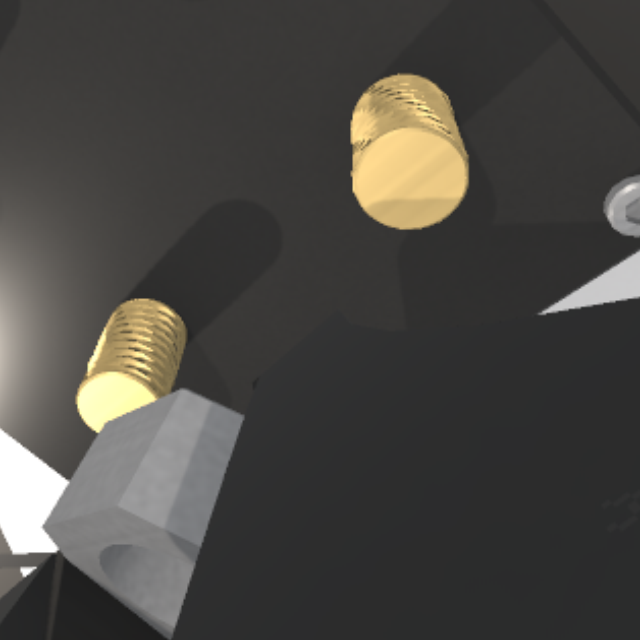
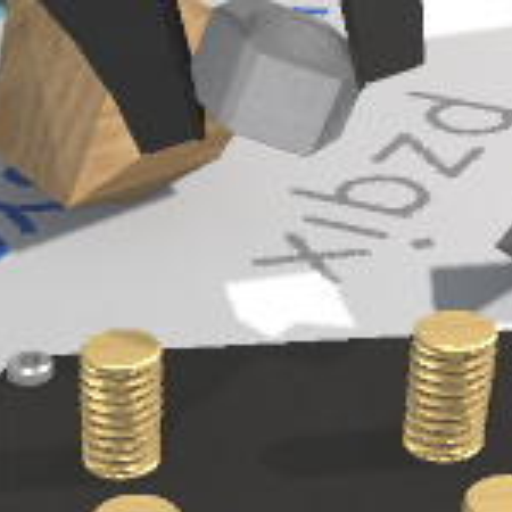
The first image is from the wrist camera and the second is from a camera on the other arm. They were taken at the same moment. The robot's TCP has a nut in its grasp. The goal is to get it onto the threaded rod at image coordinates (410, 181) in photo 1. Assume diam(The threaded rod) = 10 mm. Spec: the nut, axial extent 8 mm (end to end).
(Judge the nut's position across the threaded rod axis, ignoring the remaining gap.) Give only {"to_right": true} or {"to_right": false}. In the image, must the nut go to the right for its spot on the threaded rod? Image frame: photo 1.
{"to_right": true}
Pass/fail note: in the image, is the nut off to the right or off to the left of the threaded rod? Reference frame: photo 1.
Off to the left
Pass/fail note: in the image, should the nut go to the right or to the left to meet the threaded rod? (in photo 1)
To the right
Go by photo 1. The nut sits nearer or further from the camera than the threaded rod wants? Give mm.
Further, 9 mm.
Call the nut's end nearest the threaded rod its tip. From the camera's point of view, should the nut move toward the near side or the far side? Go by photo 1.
Toward the near side.
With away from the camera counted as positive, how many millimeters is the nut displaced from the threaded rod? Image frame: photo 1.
9 mm
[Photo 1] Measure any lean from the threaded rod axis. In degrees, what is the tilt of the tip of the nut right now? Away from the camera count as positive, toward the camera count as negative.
-14°
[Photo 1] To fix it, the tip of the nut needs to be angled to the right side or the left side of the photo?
It needs to be angled to the left side.
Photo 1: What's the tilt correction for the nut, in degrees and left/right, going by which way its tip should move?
16° left
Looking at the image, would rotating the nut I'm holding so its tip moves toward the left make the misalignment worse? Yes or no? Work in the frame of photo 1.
No
